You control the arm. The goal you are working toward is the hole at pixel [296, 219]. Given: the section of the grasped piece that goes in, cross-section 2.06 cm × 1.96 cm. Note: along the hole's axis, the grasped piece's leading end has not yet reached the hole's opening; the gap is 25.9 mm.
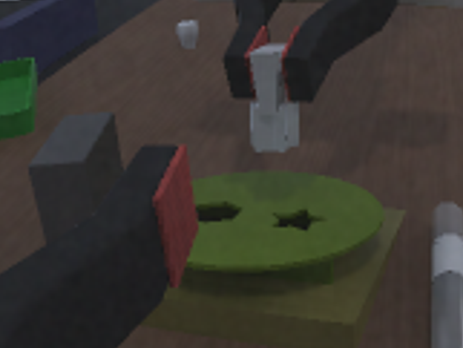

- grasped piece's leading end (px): (274, 147)
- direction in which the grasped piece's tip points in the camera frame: [0.00, 0.95, 0.32]
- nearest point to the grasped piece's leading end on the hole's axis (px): (295, 158)
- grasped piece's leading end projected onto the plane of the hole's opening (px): (276, 205)
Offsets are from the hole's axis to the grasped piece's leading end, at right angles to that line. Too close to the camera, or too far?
Too far.
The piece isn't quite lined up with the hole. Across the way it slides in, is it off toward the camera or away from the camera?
away
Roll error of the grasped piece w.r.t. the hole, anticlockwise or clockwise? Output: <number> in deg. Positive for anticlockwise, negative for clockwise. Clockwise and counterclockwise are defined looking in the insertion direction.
9
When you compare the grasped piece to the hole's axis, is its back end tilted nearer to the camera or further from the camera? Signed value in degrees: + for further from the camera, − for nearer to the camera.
3
